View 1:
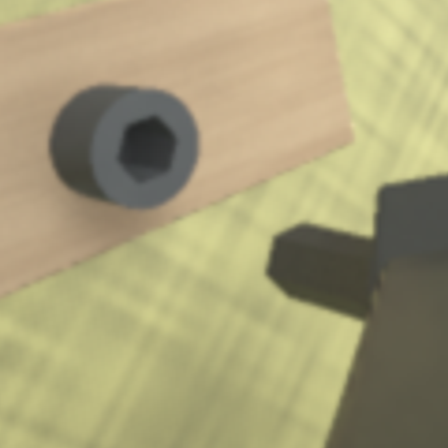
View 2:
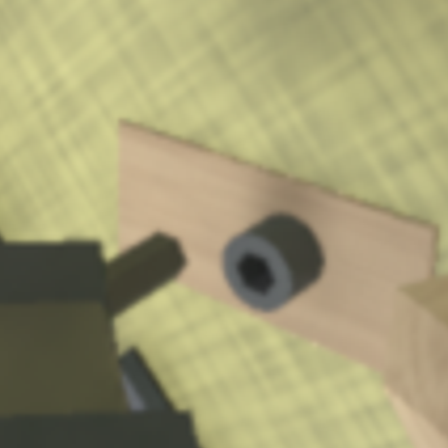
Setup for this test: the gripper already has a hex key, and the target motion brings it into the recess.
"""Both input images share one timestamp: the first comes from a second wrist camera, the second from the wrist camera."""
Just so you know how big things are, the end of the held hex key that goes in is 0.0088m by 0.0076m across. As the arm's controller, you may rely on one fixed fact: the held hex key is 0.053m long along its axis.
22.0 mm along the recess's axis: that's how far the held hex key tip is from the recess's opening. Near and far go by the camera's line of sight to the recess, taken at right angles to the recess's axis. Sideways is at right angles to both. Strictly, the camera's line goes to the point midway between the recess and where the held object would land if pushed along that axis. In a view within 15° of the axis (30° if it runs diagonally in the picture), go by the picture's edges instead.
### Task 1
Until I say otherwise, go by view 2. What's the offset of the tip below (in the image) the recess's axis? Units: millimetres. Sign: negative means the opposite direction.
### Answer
-10.9
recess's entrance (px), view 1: [148, 149]
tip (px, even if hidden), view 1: [291, 258]
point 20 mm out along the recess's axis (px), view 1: [239, 165]
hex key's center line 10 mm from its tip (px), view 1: [347, 273]
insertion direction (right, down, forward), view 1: [-0.70, -0.01, 0.71]
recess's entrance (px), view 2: [255, 273]
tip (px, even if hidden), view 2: [170, 253]
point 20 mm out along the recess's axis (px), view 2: [189, 317]
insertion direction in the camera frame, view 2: [0.70, -0.25, 0.67]
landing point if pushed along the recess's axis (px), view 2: [244, 208]
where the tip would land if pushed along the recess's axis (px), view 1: [188, 230]
